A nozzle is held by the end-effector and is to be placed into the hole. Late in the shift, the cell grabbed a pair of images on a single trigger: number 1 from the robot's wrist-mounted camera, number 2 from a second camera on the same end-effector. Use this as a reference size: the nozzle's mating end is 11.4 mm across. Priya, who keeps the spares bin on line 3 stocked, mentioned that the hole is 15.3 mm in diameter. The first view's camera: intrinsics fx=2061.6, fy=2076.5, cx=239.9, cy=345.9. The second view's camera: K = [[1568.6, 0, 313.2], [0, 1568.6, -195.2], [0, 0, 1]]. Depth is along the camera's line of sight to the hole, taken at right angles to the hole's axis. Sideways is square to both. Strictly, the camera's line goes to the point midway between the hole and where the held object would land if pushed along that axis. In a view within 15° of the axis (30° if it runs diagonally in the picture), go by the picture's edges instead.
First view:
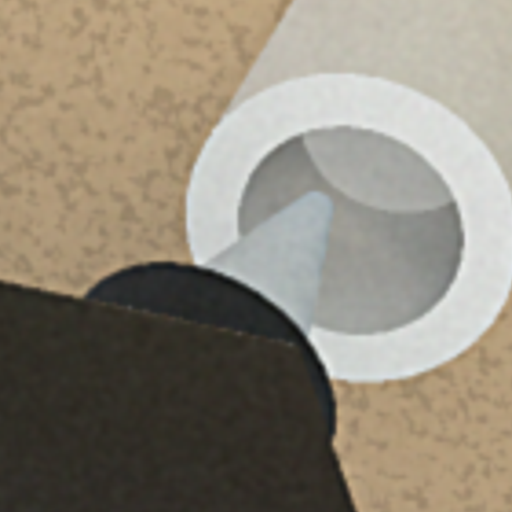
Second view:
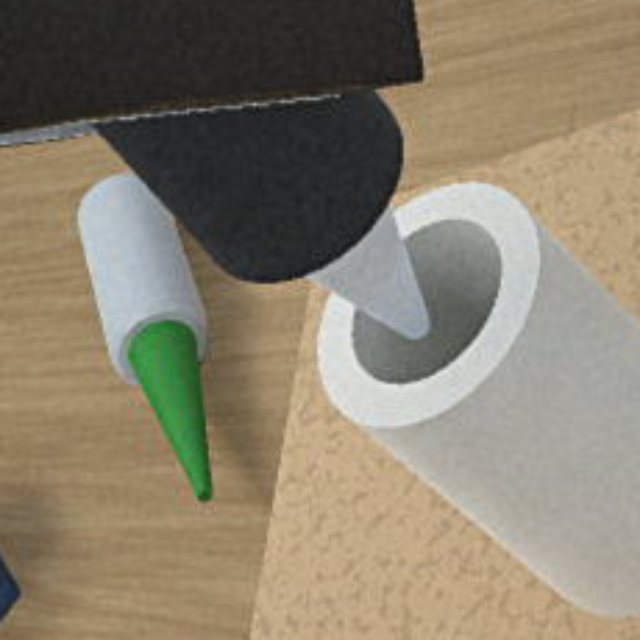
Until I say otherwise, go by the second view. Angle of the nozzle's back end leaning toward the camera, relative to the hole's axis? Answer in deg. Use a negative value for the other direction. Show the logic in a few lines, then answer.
If it were straight, the nozzle would be seen about 49° from end-on
It's seen about 41° from end-on
Its back end leans 49 - 41 = 8° toward the camera, so its tip points away from the camera
So: 8
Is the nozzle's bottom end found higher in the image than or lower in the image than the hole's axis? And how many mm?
lower, 2.1 mm
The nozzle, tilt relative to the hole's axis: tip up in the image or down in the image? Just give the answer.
down
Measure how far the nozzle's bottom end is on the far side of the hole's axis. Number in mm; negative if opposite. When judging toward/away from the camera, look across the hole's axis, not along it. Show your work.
The second view: tip at x=417, y=326, hole at x=425, y=298
The first view: tip at x=317, y=206, hole at x=349, y=233
Let g be the gap along the axis, d the offset away from the second view's camera, and s the offset downward in the second view
s ≈ 2.1 mm
In the second view it looks -1.0 mm out along the axis: 0.76 g + 0.65 d - 0.01 s = -1.0
In the first view it looks -2.6 mm across the axis (right is positive): 0.91 d - 0.42 s = -2.6
Solving: g = 0.3 mm, d = -1.9 mm
So: -1.9
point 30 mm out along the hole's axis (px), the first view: x=245, y=475
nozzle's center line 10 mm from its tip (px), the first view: x=263, y=288
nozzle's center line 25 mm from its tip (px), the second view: x=272, y=146
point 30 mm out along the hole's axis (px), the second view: x=193, y=85
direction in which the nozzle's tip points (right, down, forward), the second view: [0.46, 0.71, 0.54]
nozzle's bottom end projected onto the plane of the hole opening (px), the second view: x=420, y=329
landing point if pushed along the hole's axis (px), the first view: x=318, y=204
